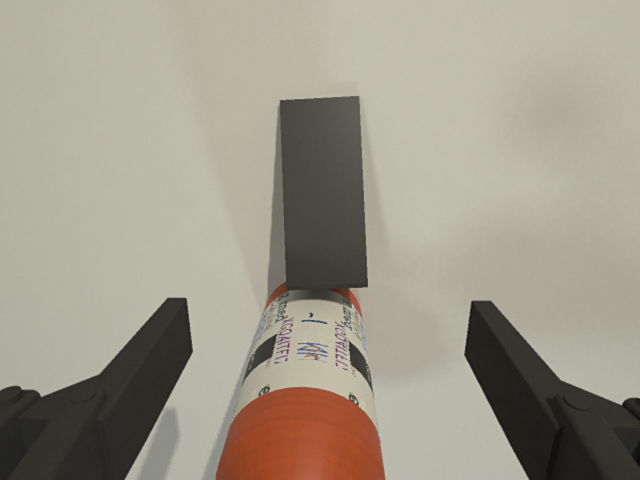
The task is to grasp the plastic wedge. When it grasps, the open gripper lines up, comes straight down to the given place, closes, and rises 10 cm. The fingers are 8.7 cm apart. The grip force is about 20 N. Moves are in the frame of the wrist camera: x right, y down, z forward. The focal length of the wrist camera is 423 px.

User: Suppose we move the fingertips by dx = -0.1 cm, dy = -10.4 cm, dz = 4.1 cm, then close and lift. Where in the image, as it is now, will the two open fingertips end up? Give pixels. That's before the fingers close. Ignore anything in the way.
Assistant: (218, 52) and (430, 52)

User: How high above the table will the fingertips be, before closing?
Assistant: 1.6 cm

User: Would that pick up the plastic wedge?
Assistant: No
